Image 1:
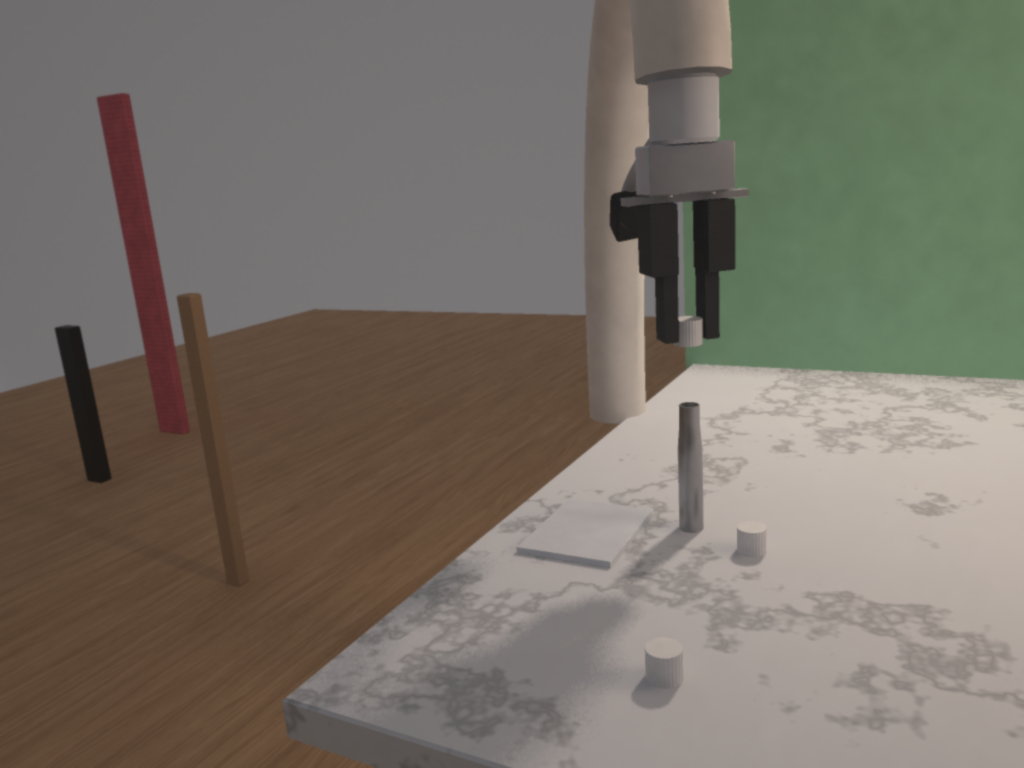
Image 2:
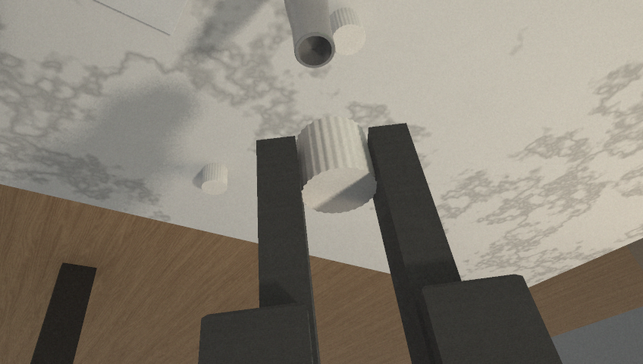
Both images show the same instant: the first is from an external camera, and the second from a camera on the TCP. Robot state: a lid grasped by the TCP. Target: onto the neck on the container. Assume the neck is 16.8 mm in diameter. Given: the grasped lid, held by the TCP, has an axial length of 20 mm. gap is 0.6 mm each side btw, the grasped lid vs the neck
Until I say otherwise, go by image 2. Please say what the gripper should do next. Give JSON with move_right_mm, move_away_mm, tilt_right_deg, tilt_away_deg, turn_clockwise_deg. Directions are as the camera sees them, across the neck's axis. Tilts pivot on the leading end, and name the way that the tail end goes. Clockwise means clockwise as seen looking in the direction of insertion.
{"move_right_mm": 0.1, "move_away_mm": -0.1, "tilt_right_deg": 0, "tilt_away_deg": 0, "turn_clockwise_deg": 0}
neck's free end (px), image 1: x=689, y=404
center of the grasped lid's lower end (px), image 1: x=687, y=343
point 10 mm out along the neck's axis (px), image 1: x=688, y=392
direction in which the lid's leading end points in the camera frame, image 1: [0.07, 0.96, 0.25]
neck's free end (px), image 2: x=315, y=51
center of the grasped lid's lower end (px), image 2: x=330, y=142
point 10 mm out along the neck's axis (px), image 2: x=317, y=66
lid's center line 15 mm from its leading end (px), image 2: x=337, y=177
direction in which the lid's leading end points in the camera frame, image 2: [-0.12, -0.79, 0.61]
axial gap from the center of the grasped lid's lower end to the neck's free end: 50.8 mm
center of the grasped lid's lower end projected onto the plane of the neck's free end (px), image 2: x=314, y=51
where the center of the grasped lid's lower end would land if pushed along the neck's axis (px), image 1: x=689, y=404
